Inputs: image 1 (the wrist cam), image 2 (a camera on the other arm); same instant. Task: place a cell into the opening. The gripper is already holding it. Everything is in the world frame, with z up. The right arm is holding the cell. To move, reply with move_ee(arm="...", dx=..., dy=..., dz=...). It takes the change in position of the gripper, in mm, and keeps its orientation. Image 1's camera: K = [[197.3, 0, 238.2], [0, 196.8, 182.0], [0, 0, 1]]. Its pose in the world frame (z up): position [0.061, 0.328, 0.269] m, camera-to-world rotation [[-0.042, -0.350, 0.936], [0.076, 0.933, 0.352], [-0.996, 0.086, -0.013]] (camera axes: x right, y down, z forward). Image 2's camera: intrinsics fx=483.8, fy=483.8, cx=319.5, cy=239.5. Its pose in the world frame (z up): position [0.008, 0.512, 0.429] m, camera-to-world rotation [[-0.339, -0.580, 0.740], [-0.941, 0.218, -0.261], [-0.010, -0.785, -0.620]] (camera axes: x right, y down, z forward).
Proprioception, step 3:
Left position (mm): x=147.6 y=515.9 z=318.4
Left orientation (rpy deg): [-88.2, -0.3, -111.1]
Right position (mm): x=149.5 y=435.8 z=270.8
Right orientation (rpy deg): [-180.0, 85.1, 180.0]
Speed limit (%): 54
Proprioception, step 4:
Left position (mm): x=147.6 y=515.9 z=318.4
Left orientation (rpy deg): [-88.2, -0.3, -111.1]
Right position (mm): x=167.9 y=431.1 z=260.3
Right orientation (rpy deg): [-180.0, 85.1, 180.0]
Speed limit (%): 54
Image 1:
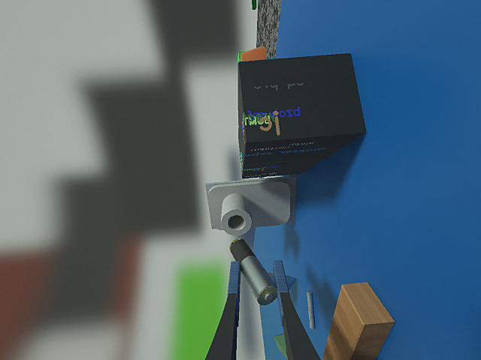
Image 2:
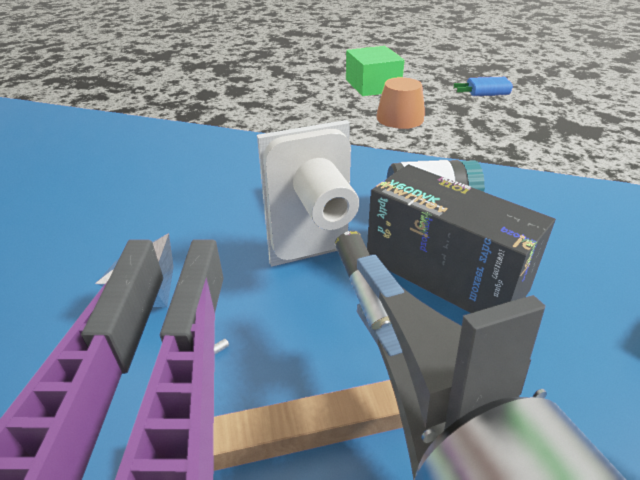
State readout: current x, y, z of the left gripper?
x=147.6 y=515.9 z=318.4

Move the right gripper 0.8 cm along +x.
move_ee(arm="right", dx=8.0, dy=0.0, dz=0.0)
